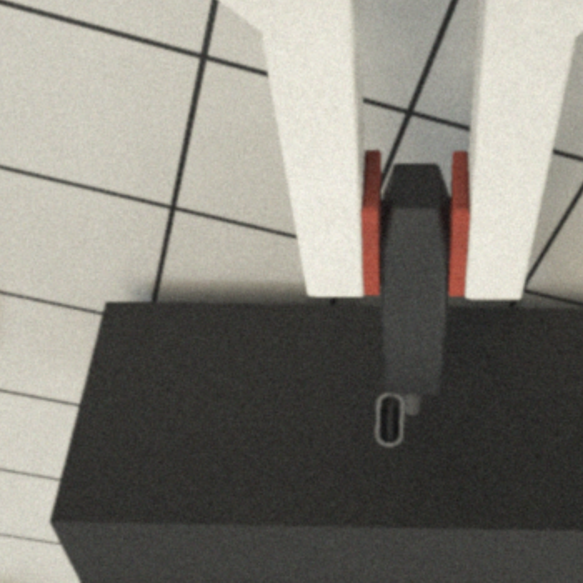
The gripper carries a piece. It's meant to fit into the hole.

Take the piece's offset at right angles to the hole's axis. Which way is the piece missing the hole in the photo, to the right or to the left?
It's missing it to the right.

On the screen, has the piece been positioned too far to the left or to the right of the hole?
It has been positioned too far to the right.

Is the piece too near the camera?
No
